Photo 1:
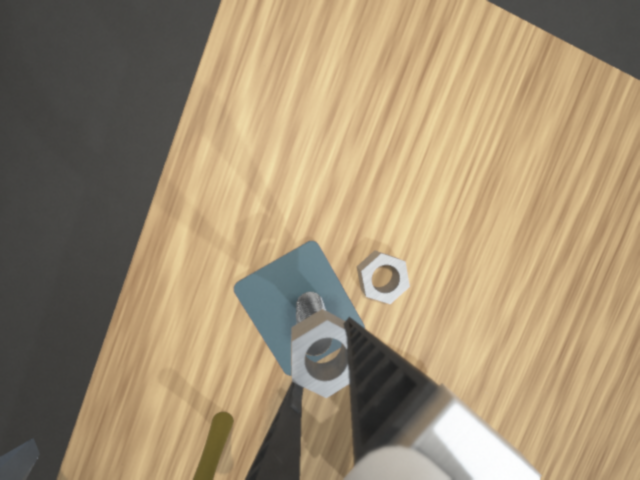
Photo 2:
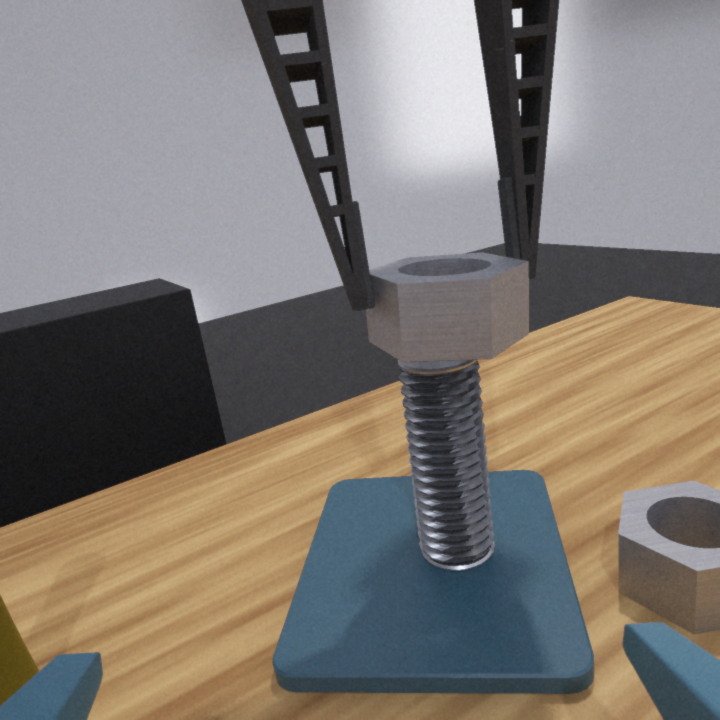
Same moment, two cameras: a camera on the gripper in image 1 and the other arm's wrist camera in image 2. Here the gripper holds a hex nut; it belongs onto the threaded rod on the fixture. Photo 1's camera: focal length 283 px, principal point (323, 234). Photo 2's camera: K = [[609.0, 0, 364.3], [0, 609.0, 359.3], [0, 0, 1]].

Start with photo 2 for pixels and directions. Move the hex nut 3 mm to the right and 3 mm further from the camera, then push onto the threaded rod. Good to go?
No. That move goes the wrong way. Swing the hex nut's rear end 3° to the left, pivoting on its leading end. Move the hex nut 3 mm to the left and 3 mm further from the camera. Then slide it straight on.
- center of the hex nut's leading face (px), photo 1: (322, 343)
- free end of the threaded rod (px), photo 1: (314, 339)
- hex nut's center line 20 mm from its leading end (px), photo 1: (326, 359)
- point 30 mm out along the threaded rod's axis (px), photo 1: (318, 364)
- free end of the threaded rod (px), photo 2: (437, 355)
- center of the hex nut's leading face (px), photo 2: (447, 338)
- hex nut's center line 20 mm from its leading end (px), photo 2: (444, 268)
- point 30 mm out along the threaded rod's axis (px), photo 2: (426, 251)
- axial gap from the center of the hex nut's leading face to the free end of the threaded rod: 5 mm
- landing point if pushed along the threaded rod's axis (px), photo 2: (449, 357)
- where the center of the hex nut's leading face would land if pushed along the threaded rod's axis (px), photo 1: (321, 339)
